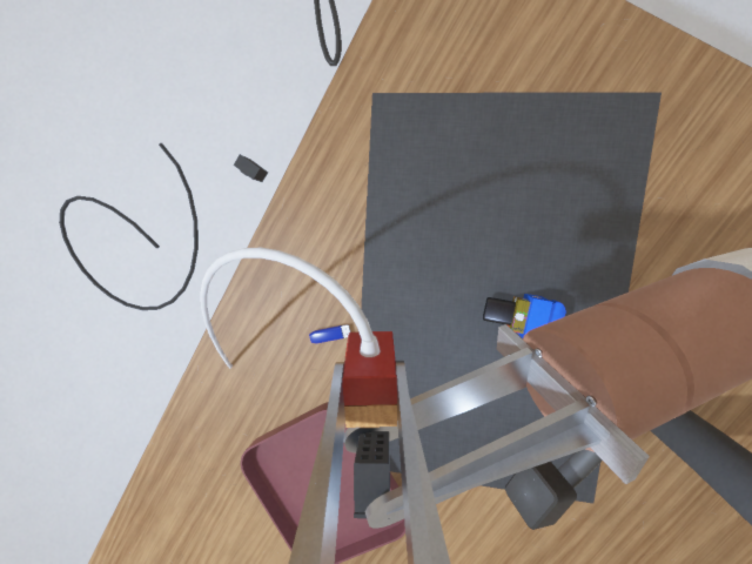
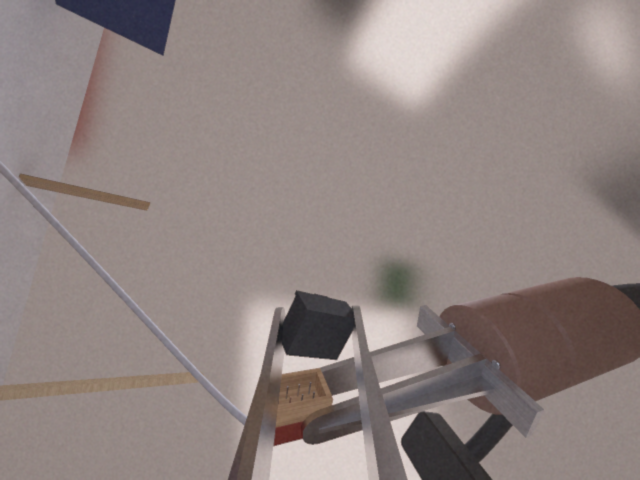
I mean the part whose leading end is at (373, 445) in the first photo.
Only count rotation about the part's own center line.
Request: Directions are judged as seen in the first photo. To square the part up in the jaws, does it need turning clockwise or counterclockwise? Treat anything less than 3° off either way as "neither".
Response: Counterclockwise

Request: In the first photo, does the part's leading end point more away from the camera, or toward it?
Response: Toward
